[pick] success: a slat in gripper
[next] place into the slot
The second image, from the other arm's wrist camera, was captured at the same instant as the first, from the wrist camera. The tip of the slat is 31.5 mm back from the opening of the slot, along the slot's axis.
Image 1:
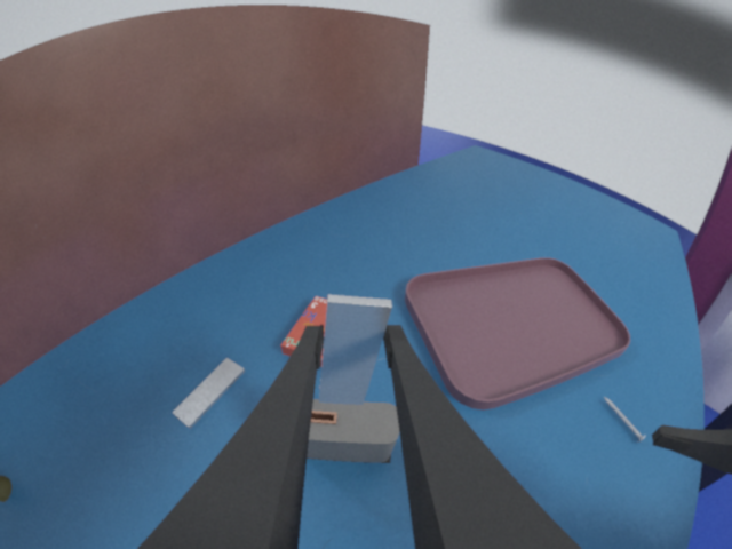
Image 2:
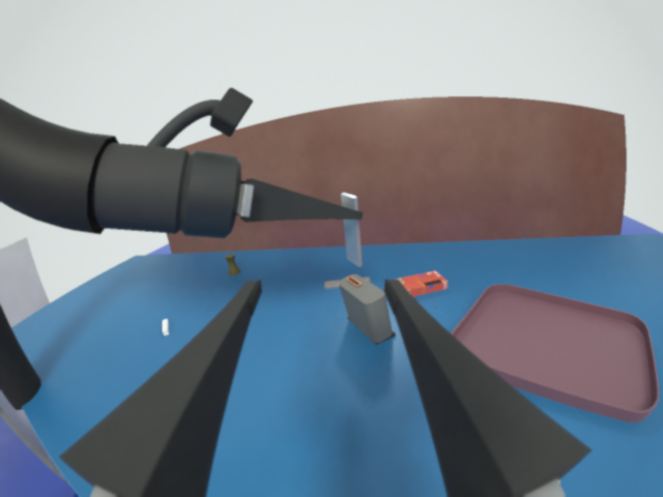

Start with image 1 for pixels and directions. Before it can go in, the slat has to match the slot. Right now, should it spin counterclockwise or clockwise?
clockwise
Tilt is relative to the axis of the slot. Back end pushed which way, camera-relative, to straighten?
Toward the camera.
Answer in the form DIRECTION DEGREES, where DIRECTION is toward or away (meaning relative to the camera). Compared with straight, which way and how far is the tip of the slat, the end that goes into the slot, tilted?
toward 4
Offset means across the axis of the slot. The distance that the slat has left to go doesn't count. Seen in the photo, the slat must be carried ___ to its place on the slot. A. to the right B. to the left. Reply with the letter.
B
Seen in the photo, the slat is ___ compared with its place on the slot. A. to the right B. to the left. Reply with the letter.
A
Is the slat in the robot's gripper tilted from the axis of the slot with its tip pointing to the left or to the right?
left
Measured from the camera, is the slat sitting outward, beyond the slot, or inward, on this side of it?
Inward
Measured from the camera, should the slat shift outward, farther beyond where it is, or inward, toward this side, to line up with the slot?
Outward
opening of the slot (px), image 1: (315, 416)
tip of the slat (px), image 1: (340, 400)
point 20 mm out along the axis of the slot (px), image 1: (311, 404)
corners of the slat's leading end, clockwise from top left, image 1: (319, 396), (362, 398), (362, 405), (318, 402)
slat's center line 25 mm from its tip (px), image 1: (345, 376)
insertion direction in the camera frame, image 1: [-0.02, 0.67, 0.74]
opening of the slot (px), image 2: (353, 281)
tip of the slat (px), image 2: (354, 262)
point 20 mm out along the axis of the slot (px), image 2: (349, 266)
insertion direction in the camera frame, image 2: [0.26, 0.89, 0.37]
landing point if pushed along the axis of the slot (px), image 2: (360, 286)
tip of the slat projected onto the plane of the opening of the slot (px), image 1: (342, 419)
